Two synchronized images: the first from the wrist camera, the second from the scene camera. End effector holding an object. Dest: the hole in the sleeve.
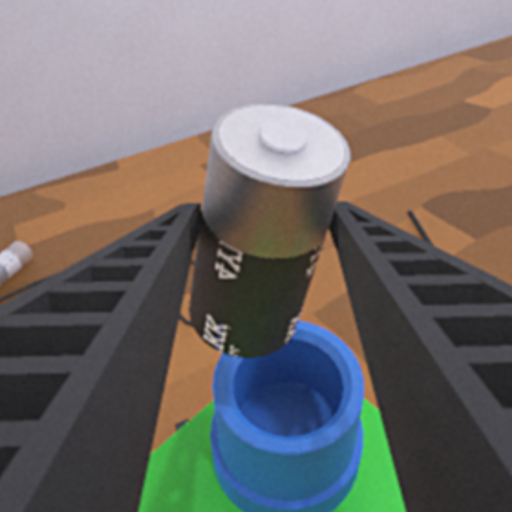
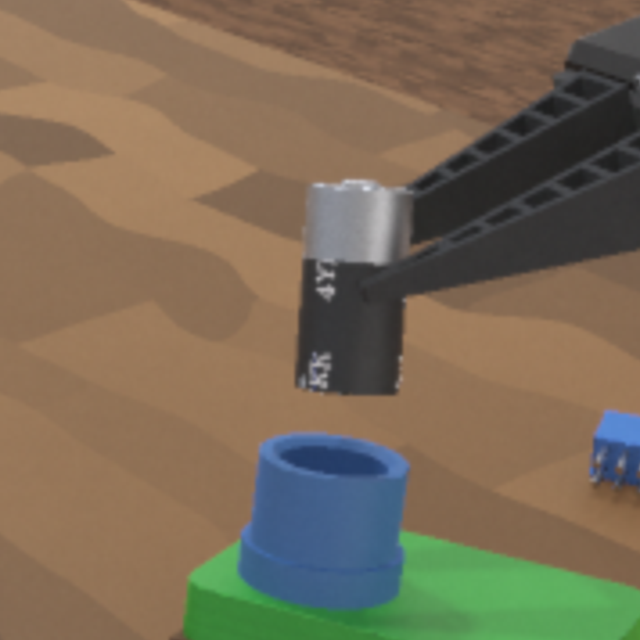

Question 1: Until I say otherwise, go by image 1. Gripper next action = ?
Swing the object's tail end 10° left, pivoting on its tip. Shift the object 10.8 mm right and 4.5 mm to the near side. Then slide it straight in.
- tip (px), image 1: (243, 311)
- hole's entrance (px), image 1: (288, 379)
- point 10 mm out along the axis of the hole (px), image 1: (288, 355)
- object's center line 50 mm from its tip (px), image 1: (282, 140)
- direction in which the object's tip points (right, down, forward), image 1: [-0.18, 0.77, 0.61]
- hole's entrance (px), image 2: (334, 456)
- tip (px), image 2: (346, 390)
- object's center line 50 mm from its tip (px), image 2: (360, 186)
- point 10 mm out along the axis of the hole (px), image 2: (339, 418)
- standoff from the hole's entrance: 20.9 mm
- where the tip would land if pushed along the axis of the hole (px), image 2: (335, 470)
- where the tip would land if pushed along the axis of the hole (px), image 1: (246, 364)
